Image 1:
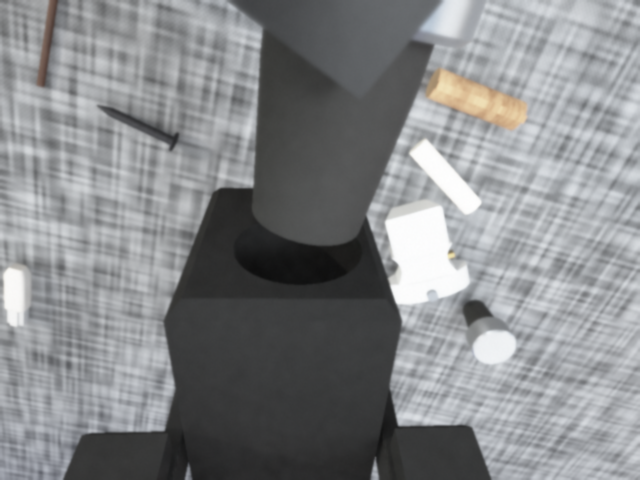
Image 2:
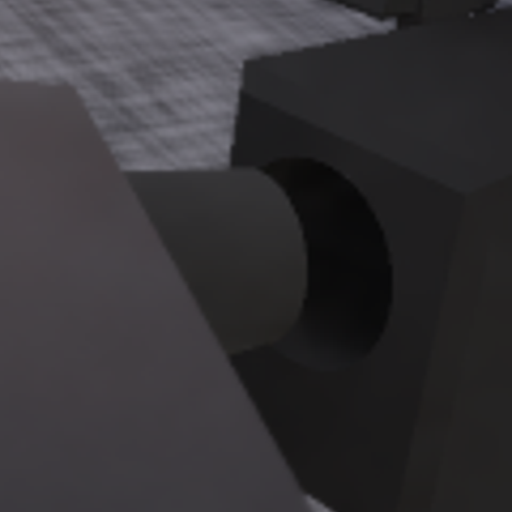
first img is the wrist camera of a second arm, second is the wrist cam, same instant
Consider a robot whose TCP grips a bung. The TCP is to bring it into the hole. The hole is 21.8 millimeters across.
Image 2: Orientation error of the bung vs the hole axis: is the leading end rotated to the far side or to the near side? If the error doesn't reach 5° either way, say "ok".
Near side
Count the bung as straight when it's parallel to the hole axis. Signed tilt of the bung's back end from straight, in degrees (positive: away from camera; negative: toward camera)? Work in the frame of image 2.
+7°
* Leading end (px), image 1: [306, 215]
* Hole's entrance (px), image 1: [298, 246]
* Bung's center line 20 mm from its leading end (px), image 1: [336, 85]
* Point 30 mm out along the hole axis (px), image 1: [304, 55]
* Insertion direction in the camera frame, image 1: [-0.05, 0.86, 0.51]
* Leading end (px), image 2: [252, 256]
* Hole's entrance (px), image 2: [307, 264]
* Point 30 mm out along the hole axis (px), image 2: [74, 334]
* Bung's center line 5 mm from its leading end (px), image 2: [209, 262]
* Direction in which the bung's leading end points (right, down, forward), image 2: [0.89, -0.14, 0.43]
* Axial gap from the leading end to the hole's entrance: 7.0 mm
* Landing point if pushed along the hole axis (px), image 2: [302, 241]
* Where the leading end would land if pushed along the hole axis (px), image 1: [305, 253]
